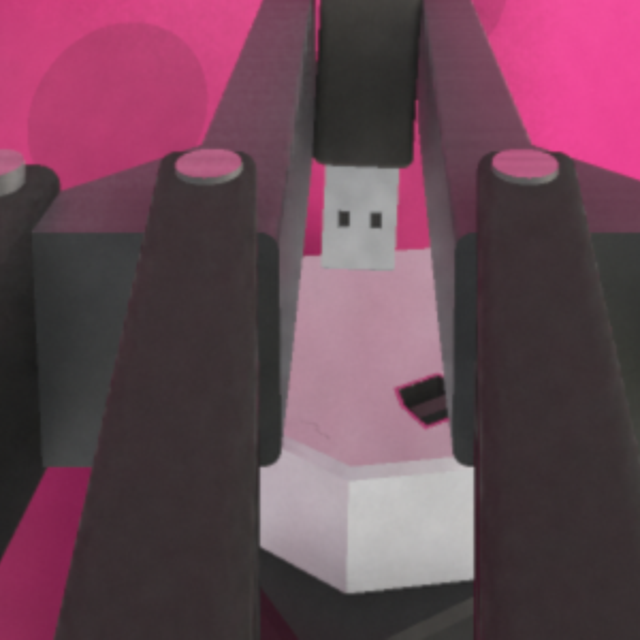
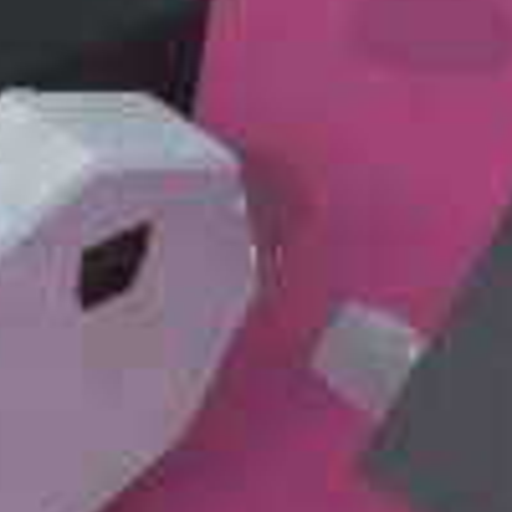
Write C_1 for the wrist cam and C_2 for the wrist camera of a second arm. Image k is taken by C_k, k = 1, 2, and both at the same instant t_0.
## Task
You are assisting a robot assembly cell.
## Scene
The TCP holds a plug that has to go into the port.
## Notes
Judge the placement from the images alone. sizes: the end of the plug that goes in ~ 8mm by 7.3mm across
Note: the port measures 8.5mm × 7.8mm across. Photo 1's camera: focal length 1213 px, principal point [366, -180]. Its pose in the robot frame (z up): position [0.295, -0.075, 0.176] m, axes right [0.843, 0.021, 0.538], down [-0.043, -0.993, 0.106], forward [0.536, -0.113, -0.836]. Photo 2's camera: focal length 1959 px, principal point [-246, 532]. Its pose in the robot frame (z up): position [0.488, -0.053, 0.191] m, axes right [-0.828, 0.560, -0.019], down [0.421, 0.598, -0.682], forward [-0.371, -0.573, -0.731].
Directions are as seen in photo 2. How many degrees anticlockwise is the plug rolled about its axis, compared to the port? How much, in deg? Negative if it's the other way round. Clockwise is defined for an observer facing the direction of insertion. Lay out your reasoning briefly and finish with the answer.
Across its tip, its midline runs from [323, 368] to [368, 306]
Matched to the port, that would run from [337, 365] to [354, 308]
So it's rolled about 32° clockwise
Answer: -32
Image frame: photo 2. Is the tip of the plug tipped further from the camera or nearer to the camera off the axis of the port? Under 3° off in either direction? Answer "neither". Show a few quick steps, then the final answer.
Tip at [345, 337]
10 mm back along its center line: [419, 401]
If it were straight, that would be at [425, 395]
The difference has a component of 0.5 px nearer to the camera
At about 4.42 px/mm, that's 0.5 / 4.42 = 0.1 mm
Its back end leans asin(0.1 / 10) = 1° that way, so its tip points further from the camera
Answer: neither
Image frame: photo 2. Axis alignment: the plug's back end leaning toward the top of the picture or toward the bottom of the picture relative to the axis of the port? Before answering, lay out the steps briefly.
Tip at [345, 337]
10 mm back along its center line: [419, 401]
If it were straight, that would be at [425, 395]
The difference has a component of 7.4 px toward the bottom of the picture
At about 11.19 px/mm, that's 7.4 / 11.19 = 0.7 mm
Its back end leans asin(0.7 / 10) = 4° that way, so its tip points toward the top of the picture
Answer: Down
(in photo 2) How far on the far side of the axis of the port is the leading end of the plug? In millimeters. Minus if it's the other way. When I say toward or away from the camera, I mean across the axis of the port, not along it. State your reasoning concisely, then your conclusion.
Photo 2: tip at [345, 337], port at [111, 268]
Photo 1: tip at [357, 257], port at [436, 398]
Let g be the gap along the axis, d the offset away from photo 2's camera, and s the offset downward in photo 2
s ≈ -8.2 mm
In photo 2 it looks 21.5 mm out along the axis: 0.84 g + 0.54 d + 0.01 s = 21.5
In photo 1 it looks -9.3 mm across the axis (right is positive): -0.99 d + 0.17 s = -9.3
Solving: g = 20.6 mm, d = 8.0 mm
Answer: 8.0
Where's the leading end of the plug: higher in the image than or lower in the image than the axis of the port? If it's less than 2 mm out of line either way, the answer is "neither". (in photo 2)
Higher
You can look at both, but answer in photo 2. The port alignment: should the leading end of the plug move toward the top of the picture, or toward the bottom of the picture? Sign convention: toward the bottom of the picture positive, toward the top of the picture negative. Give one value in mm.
8.2
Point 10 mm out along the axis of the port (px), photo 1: [439, 319]
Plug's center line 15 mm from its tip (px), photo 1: [364, 125]
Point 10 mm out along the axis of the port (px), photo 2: [180, 322]
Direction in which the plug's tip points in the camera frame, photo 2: [-0.51, -0.65, 0.57]
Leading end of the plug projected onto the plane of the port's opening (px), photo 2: [197, 228]
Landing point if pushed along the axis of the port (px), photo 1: [353, 427]
